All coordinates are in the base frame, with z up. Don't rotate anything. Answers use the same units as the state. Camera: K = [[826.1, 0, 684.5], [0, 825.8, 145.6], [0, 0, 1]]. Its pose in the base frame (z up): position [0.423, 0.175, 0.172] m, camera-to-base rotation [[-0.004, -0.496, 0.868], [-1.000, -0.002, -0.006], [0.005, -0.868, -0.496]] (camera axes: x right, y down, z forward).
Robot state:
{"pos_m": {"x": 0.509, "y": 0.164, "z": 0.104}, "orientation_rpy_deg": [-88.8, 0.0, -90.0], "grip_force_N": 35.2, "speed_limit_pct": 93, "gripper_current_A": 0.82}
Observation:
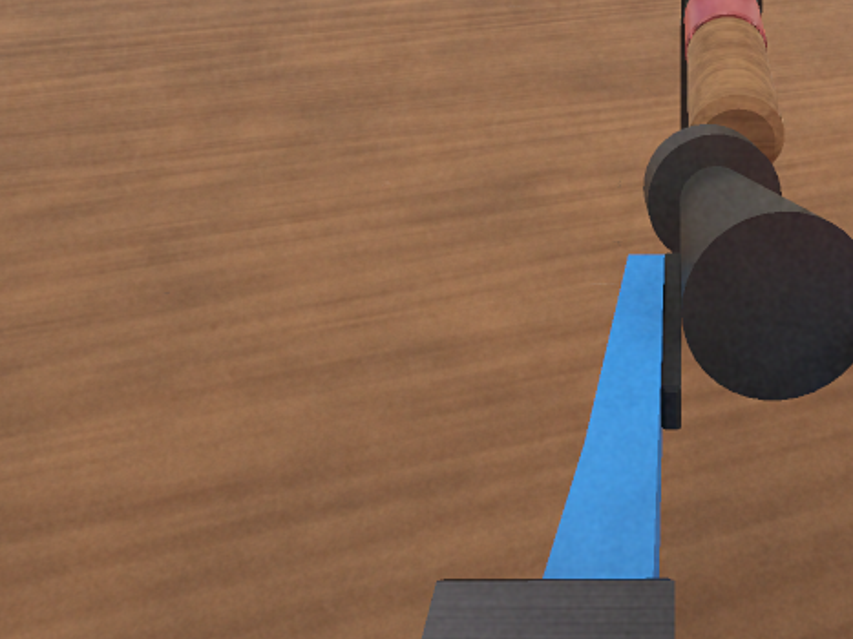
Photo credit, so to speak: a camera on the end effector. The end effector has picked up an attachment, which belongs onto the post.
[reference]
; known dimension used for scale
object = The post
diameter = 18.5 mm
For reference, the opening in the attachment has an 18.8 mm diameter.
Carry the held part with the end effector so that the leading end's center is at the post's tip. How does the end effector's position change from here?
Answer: {"x": 0.010, "y": -0.006, "z": 0.003}
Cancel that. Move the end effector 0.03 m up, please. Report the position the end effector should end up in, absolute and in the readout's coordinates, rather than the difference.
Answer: {"x": 0.509, "y": 0.164, "z": 0.134}
